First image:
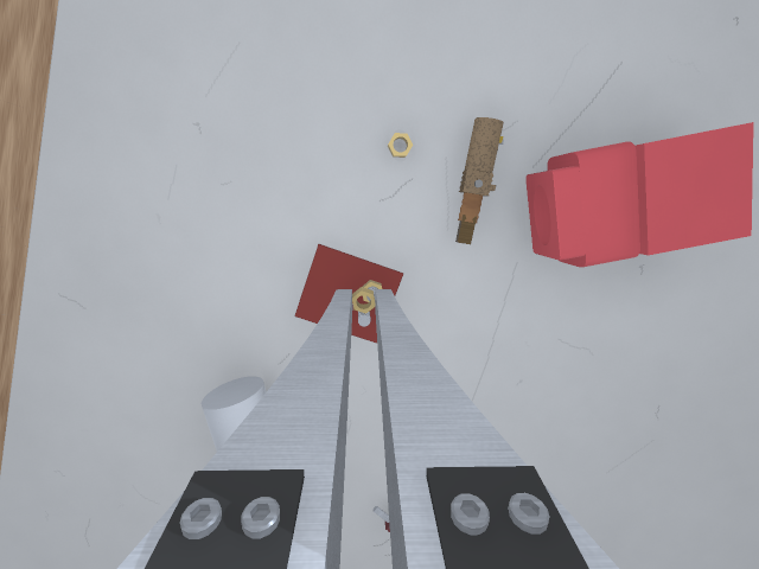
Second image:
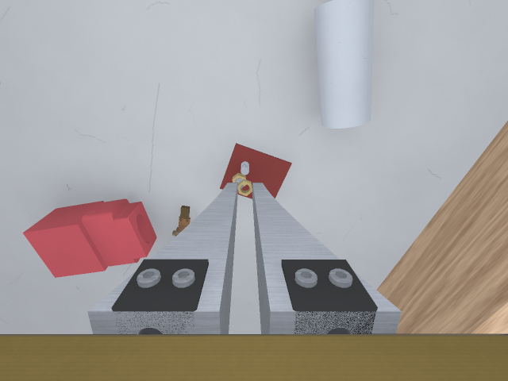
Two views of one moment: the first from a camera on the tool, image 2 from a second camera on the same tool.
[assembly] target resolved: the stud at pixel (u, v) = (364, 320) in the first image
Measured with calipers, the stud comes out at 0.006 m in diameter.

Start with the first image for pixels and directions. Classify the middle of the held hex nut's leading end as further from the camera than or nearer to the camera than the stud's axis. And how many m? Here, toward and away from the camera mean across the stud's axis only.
nearer, 0.011 m
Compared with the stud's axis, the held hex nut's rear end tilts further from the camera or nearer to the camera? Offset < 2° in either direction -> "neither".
further
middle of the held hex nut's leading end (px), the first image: (363, 297)
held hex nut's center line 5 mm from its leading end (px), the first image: (363, 302)
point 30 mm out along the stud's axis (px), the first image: (365, 346)
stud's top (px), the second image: (244, 171)
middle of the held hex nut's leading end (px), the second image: (245, 186)
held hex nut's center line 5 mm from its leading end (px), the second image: (245, 188)
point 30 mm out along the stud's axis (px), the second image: (244, 191)
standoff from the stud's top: 0.001 m
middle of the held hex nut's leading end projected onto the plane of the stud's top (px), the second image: (245, 185)
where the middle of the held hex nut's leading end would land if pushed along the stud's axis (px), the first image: (363, 297)
